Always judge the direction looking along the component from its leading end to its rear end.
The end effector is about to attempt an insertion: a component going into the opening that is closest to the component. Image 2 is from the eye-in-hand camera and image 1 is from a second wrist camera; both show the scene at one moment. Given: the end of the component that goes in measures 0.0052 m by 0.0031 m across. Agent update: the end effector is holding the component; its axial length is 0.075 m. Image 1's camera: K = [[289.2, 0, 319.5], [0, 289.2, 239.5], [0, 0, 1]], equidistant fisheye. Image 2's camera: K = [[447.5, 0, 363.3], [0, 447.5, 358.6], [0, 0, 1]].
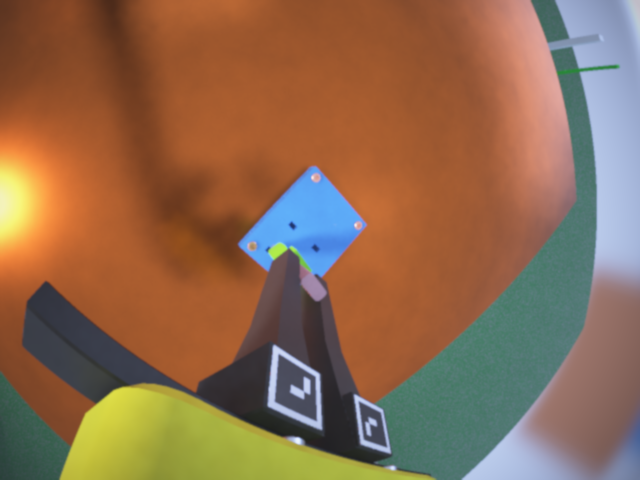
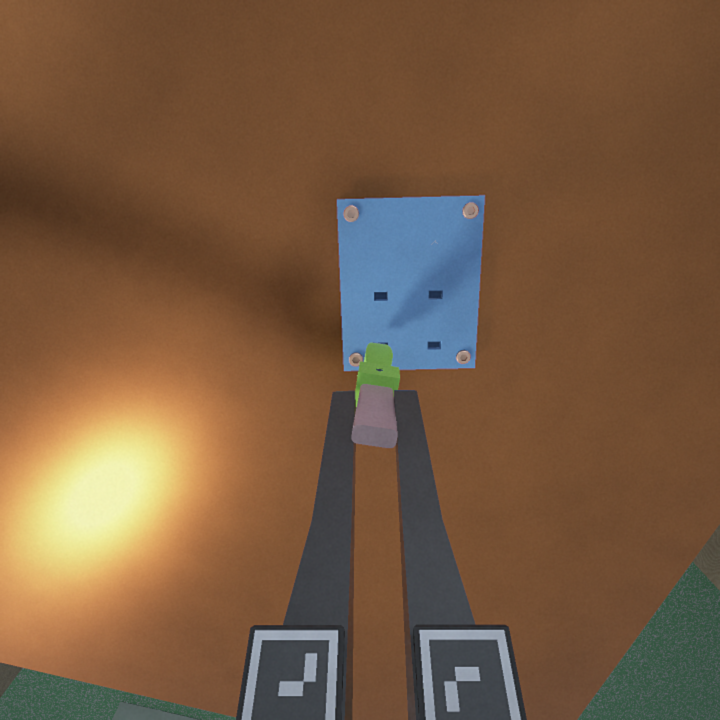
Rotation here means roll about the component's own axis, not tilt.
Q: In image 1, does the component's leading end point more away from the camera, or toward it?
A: Away

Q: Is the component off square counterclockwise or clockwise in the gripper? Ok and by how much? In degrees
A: 9.6° counterclockwise
